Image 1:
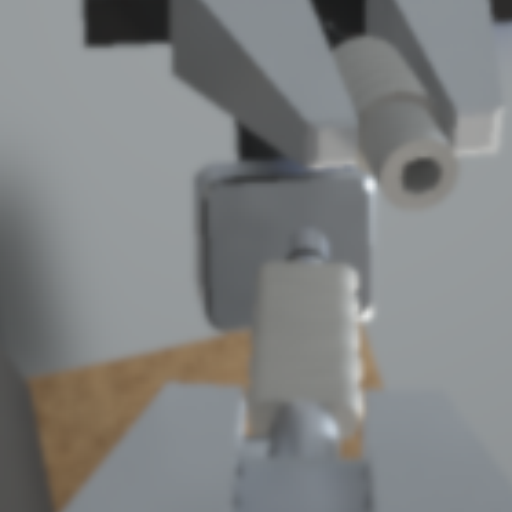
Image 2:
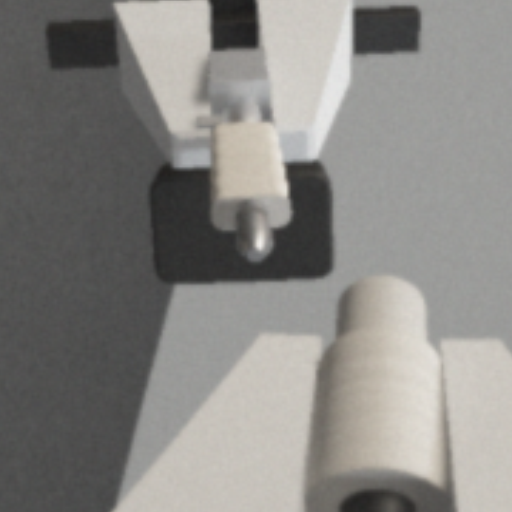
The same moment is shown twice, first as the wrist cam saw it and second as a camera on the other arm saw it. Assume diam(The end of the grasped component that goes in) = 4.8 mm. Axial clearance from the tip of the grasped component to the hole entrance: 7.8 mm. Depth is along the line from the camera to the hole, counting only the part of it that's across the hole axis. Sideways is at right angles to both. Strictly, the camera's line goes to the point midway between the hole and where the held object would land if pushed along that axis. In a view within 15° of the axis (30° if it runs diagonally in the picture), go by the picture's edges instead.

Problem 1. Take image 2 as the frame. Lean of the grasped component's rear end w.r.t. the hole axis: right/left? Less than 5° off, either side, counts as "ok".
Left
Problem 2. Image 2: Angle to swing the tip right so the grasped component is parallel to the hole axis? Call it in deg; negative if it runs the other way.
-12
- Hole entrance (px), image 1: [420, 175]
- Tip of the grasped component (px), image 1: [307, 233]
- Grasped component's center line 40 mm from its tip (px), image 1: [302, 471]
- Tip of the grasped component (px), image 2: [255, 254]
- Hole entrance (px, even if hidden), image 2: [381, 309]
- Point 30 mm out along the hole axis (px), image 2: [383, 185]
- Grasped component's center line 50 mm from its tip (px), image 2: [239, 93]
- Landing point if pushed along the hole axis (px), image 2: [247, 291]
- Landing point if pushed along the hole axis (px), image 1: [295, 200]
